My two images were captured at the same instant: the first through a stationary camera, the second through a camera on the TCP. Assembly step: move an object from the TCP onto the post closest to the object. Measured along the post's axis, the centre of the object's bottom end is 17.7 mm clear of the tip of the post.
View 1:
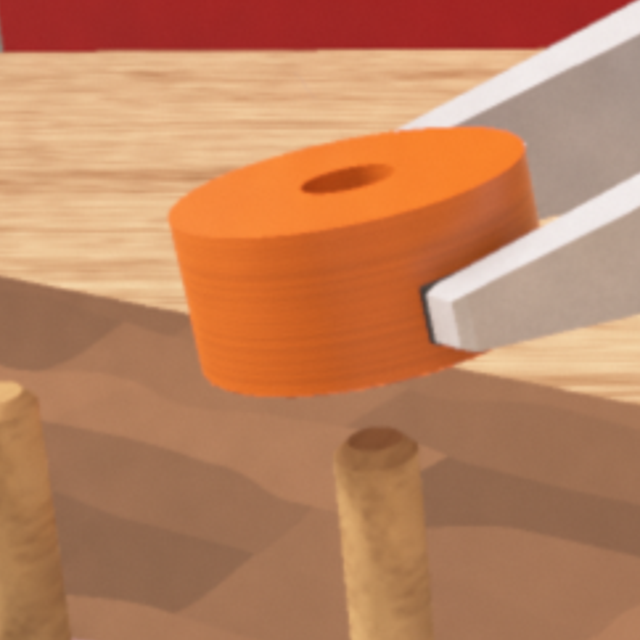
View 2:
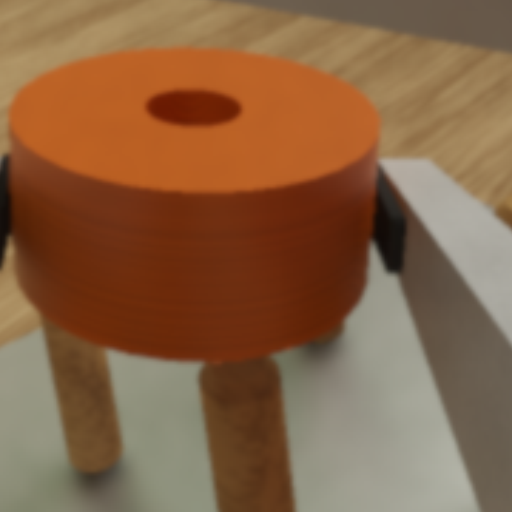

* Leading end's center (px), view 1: (379, 329)
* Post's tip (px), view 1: (374, 438)
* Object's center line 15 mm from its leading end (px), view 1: (357, 221)
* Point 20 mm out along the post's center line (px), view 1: (362, 303)
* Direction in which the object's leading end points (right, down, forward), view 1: [0.15, 0.96, 0.23]
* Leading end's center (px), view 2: (189, 254)
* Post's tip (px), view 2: (237, 363)
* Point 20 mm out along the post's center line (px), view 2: (220, 236)
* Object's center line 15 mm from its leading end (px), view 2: (192, 150)
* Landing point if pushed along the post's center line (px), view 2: (205, 365)
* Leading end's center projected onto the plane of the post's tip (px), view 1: (390, 450)

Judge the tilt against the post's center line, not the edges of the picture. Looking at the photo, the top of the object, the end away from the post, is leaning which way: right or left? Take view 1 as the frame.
left

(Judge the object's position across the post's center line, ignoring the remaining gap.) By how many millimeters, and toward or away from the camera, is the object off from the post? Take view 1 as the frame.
4 mm toward the camera.

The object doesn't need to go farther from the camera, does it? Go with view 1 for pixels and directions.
Yes, it does.

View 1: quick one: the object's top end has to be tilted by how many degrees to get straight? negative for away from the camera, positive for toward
+6°

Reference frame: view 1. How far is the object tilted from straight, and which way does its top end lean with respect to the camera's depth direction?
6 degrees, top end away from the camera

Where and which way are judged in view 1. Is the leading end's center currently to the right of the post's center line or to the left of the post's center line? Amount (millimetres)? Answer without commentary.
2 mm right

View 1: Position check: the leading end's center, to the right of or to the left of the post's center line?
Right

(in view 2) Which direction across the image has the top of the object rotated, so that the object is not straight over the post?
Right

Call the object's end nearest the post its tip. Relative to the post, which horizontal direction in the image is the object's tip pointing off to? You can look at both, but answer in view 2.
Left

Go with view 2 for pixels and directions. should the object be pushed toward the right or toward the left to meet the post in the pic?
toward the right

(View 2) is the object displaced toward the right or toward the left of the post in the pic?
toward the left
